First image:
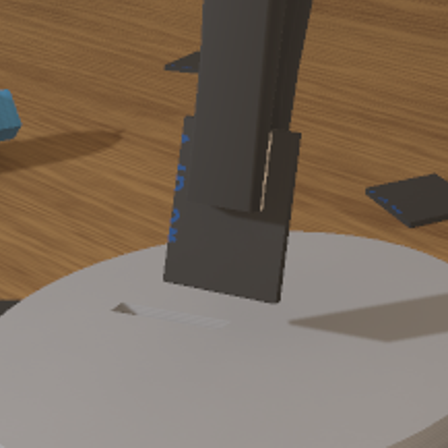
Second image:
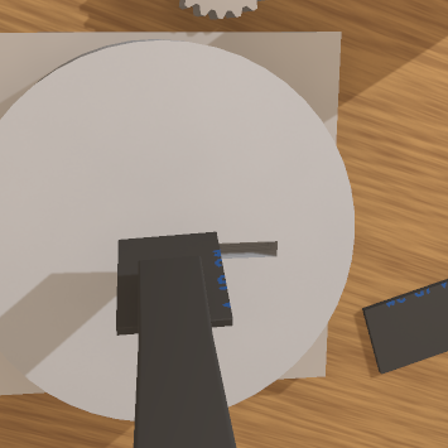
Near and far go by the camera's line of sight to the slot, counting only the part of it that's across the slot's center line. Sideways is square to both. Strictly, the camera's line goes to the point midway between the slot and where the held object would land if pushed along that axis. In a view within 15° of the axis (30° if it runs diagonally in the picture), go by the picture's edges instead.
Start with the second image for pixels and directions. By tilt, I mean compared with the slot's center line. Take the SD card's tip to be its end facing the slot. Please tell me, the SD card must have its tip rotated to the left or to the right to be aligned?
To the left.

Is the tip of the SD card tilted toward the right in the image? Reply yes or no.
yes

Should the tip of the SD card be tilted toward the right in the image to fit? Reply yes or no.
no

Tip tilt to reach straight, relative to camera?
15° away from the camera.

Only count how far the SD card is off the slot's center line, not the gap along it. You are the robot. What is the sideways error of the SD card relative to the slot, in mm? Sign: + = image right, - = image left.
-12.6 mm

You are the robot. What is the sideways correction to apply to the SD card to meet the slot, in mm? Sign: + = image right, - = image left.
+12.6 mm

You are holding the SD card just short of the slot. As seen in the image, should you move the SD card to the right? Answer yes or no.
Yes

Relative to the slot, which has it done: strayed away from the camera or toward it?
toward

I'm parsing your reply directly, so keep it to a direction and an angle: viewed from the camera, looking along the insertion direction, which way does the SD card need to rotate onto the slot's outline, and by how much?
clockwise 5°

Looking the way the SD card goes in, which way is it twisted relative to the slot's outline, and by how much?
Counterclockwise, 5°
